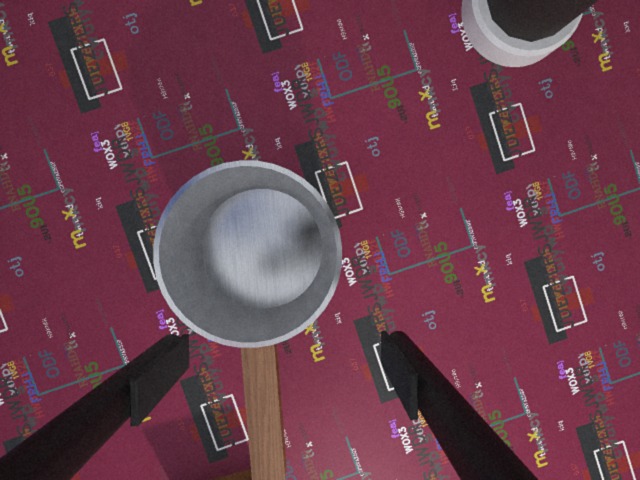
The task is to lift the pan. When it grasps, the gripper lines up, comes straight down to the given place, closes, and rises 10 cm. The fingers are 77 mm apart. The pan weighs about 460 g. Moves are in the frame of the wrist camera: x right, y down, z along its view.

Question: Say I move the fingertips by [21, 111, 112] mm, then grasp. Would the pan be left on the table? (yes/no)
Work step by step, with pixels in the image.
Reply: Open fingertips: [278, 448] and [381, 446]
Their height above the table: 34 mm
Way in: a finger hits the pan at [274, 464].
Answer: yes

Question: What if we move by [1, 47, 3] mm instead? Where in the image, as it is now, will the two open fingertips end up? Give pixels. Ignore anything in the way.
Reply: [196, 463] and [382, 458]

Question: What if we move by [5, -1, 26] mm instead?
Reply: [221, 331] and [381, 328]

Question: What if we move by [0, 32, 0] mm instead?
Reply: [189, 430] and [380, 425]

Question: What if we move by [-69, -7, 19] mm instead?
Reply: [55, 321] and [224, 319]
